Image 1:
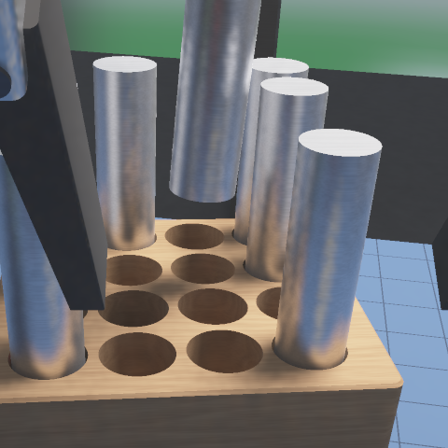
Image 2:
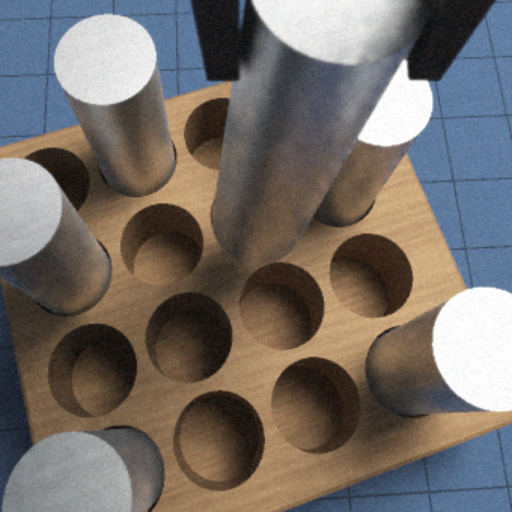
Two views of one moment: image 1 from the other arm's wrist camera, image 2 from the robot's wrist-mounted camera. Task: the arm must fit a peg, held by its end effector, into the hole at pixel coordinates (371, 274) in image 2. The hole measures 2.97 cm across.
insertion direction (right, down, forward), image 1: [-0.03, 0.84, 0.55]
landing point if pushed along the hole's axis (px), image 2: [251, 251]
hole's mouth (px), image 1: [290, 303]
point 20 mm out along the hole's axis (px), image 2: [382, 263]
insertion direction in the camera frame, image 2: [-0.02, 0.40, 0.92]
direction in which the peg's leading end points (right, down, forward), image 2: [-0.08, 0.42, 0.90]
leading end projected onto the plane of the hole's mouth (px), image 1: [197, 281]
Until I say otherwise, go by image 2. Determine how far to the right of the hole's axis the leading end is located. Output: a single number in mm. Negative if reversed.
-42.2
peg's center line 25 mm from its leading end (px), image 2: [266, 194]
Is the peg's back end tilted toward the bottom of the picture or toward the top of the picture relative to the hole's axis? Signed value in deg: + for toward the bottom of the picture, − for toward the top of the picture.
-2
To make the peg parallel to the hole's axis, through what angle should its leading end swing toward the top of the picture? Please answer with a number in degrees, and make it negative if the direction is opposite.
2
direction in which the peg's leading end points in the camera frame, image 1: [-0.09, 0.84, 0.53]
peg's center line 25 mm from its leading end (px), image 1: [208, 129]
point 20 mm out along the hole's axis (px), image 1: [295, 262]
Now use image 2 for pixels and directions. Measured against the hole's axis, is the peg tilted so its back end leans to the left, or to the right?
right
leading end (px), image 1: [202, 189]
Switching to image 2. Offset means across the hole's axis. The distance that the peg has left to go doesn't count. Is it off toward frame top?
Yes
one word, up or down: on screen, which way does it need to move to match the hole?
down
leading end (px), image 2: [257, 220]
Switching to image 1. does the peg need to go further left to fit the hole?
no
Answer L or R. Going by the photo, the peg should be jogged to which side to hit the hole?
R
